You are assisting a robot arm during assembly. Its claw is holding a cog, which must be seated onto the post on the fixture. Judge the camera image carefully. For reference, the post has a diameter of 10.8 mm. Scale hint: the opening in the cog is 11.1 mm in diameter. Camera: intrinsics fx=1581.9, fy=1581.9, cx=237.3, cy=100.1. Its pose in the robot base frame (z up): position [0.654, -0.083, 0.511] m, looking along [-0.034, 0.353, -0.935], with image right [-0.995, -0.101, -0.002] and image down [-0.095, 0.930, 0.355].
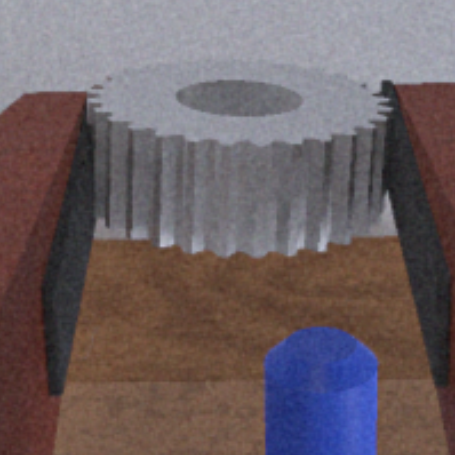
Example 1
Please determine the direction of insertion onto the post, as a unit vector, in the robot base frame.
[-0.11, 0.99, 0.00]

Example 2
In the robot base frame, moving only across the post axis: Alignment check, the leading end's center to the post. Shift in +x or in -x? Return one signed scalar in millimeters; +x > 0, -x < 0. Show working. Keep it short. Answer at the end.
Move right ≈ 7.8 mm, along [-0.99, -0.11, 0.02]
Move away from the camera ≈ 4.1 mm, along [-0.02, 0.00, -1.00]
x: 7.8 × -0.99 + 4.1 × -0.02 = -7.8 mm
Final answer: -7.8

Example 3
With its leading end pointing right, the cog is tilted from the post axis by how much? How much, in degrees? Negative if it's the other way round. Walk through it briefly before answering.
Leading end at (235, 200)
10 mm back along its center line: (239, 91)
If it were straight, that would be at (233, 94)
The difference has a component of 5.8 px right
At about 11.58 px/mm, that's 5.8 / 11.58 = 0.5 mm
Its back end leans asin(0.5 / 10) = 3° that way, so its leading end points left
Final answer: -3

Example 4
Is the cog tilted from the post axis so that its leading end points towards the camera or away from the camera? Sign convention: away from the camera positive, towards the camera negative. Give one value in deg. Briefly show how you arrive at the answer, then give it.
If it were straight, the cog would be seen about 66° from end-on
It's seen about 70° from end-on
Its back end leans 70 - 66 = 4° away from the camera, so its leading end points towards the camera
Final answer: -4

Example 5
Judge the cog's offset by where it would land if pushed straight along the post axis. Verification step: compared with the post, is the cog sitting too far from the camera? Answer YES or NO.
NO

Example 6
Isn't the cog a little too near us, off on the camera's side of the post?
Yes

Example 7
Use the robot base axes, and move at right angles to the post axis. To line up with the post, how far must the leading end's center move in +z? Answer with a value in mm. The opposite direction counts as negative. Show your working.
Move right ≈ 7.8 mm, along [-0.99, -0.11, 0.02]
Move away from the camera ≈ 4.1 mm, along [-0.02, 0.00, -1.00]
z: 7.8 × 0.02 + 4.1 × -1.0 = -3.9 mm
Final answer: -3.9
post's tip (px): (321, 344)
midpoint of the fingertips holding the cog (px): (242, 125)
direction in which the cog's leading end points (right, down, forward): [-0.04, 0.96, 0.29]
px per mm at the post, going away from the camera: 5.3

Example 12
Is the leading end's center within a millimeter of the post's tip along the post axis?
no
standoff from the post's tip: 16.8 mm
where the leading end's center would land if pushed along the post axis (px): (237, 366)
